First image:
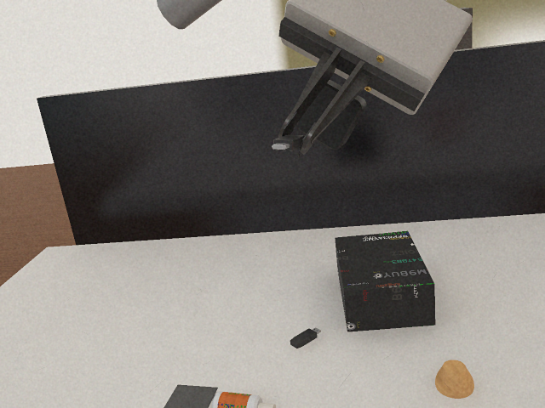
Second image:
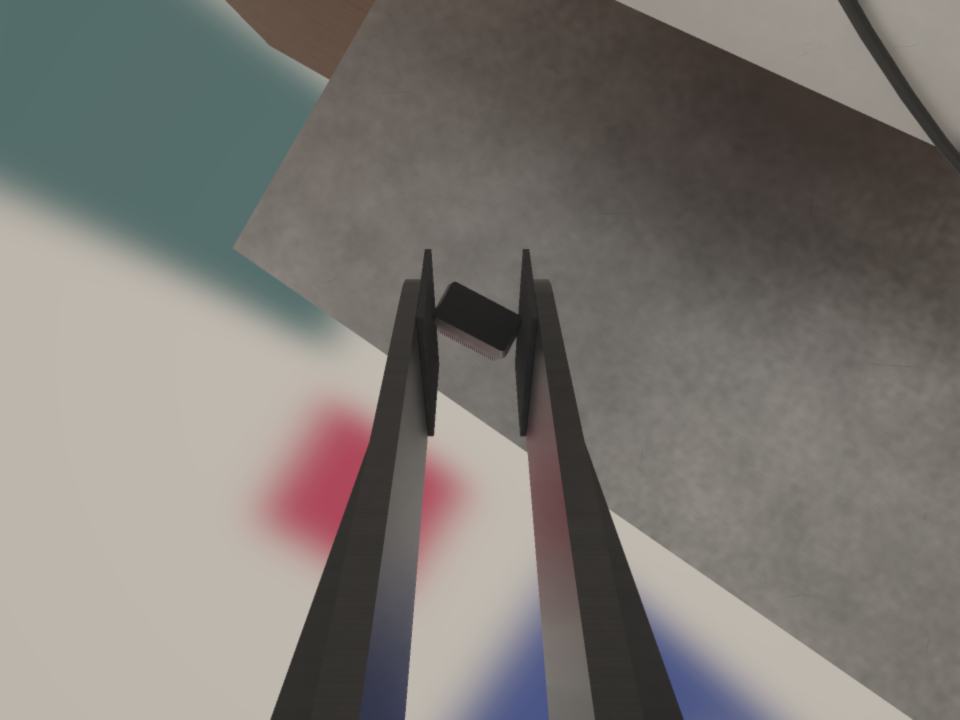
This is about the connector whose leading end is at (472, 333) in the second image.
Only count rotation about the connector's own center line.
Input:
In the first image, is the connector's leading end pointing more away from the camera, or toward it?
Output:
toward
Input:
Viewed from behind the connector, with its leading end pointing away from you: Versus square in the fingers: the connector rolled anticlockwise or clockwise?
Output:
clockwise
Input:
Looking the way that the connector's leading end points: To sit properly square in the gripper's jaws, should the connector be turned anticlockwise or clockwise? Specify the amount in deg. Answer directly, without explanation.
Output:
anticlockwise, 28°
